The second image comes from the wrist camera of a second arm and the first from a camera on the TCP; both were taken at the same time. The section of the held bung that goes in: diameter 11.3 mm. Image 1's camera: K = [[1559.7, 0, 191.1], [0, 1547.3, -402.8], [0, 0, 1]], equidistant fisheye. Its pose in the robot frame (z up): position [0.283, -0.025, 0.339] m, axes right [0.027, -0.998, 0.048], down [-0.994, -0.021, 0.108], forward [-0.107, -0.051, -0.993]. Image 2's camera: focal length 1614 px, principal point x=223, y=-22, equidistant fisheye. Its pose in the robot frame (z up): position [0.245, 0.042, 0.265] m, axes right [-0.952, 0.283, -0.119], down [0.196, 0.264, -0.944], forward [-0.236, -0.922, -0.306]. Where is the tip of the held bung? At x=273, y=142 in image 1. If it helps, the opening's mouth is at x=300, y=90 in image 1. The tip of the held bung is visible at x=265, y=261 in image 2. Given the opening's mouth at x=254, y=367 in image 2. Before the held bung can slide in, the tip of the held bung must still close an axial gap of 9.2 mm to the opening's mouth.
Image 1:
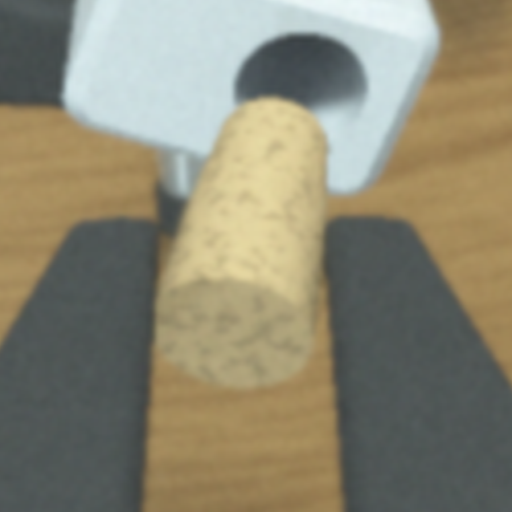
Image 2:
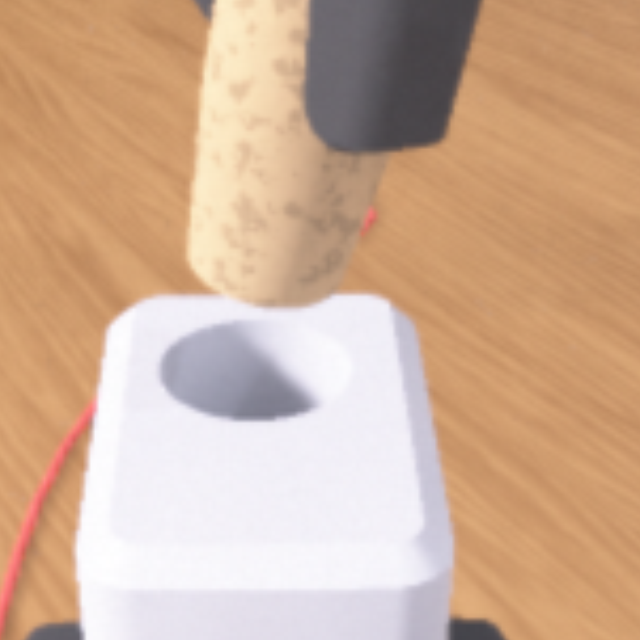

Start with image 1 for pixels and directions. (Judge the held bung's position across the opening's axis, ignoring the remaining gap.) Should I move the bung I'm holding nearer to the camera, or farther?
I should move it farther.
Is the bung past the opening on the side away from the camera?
No
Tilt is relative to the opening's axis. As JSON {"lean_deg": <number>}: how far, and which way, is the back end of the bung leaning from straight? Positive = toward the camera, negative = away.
{"lean_deg": -7}
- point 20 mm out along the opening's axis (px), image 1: x=318, y=214
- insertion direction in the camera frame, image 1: [-0.01, -0.20, 0.98]
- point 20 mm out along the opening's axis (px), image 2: x=251, y=74
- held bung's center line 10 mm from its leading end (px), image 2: x=299, y=118
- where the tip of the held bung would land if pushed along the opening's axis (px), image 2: x=266, y=392
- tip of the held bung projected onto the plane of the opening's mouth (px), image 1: x=268, y=88
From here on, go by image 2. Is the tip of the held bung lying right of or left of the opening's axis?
right
